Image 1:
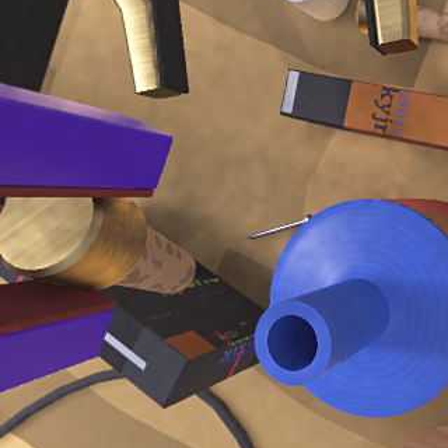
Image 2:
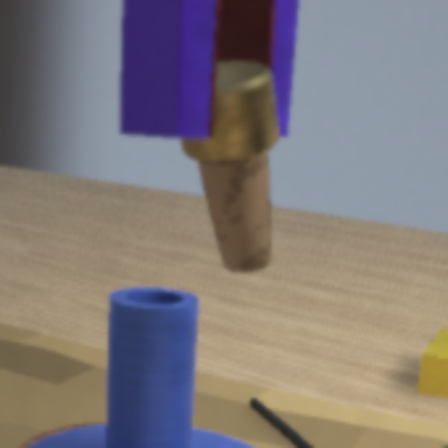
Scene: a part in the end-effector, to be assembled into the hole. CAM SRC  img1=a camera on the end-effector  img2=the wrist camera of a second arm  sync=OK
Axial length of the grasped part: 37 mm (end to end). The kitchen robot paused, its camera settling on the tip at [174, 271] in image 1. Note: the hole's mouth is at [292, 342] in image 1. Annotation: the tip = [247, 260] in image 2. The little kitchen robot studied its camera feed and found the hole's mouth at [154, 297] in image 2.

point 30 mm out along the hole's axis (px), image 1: [204, 384]
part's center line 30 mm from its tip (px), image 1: [77, 233]
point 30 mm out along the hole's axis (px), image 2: [160, 159]
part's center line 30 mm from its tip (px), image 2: [226, 112]
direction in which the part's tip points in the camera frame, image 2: [0.14, 0.88, 0.46]
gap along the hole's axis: 13.1 mm
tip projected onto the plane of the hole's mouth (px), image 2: [243, 326]
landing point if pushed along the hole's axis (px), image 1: [213, 264]

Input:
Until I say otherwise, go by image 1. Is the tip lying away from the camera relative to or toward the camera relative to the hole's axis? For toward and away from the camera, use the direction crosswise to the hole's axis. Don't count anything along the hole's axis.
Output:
away

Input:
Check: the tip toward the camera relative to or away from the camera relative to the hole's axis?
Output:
away

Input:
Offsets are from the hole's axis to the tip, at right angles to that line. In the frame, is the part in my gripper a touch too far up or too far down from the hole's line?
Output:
up

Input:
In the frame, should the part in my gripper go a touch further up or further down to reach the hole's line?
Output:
down

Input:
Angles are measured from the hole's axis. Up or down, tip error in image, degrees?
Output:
Down 15.8°

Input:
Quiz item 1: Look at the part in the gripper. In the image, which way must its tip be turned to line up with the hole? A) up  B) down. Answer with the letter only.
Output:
A

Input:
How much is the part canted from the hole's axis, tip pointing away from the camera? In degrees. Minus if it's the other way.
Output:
14.8

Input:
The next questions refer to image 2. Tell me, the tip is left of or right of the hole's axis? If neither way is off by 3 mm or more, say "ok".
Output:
right

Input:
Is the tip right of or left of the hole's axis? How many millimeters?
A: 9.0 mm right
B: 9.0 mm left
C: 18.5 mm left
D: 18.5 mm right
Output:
D
